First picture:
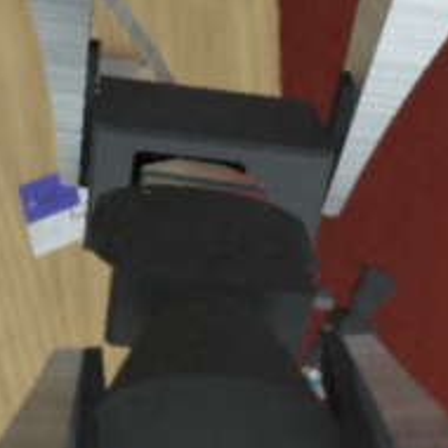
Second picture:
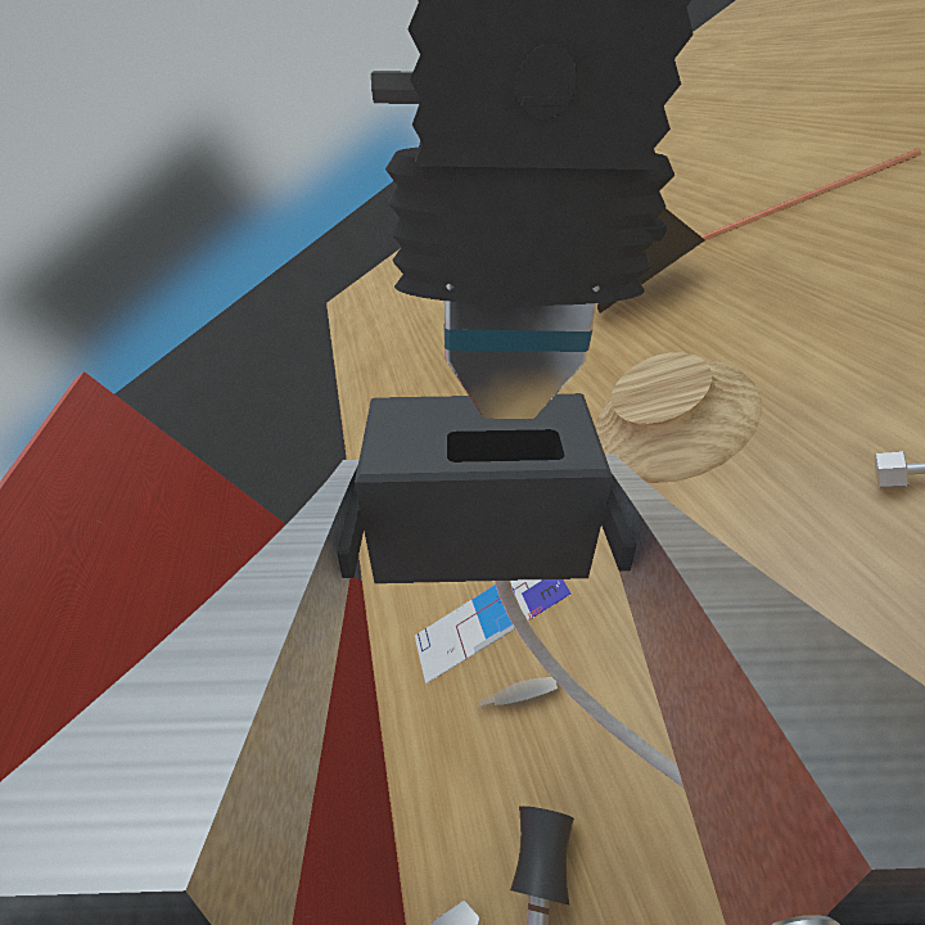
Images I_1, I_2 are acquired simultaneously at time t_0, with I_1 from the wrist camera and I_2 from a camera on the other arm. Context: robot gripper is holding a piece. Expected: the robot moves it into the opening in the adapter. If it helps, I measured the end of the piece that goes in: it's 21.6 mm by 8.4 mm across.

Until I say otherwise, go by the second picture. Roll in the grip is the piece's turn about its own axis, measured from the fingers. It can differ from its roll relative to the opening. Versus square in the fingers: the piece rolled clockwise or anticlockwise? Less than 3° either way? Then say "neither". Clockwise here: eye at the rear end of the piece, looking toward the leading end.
Clockwise

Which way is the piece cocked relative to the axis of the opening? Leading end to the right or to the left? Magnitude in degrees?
1.6° left

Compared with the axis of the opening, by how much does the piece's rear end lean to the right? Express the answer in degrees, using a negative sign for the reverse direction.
+1.6

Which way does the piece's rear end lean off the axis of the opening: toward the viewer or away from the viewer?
Toward

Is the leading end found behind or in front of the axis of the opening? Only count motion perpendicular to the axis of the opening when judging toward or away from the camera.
In front

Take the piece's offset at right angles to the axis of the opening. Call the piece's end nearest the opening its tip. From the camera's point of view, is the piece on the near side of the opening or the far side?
The near side.
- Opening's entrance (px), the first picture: (187, 179)
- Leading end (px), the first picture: (198, 170)
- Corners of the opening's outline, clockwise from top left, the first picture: (133, 149), (247, 162), (239, 207), (128, 195)
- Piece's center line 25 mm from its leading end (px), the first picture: (202, 224)
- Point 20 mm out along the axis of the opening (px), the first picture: (191, 221)
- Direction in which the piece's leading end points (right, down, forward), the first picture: [-0.02, -0.52, 0.85]
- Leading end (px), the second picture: (508, 412)
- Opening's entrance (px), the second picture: (504, 445)
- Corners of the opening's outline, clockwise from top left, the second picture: (446, 431), (557, 429), (565, 459), (446, 462)
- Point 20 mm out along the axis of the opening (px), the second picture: (509, 356)
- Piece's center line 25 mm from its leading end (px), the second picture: (521, 270)
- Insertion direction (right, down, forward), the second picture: [0.01, 0.76, 0.65]
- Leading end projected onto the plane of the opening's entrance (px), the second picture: (504, 469)
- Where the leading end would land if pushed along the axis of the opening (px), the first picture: (195, 144)
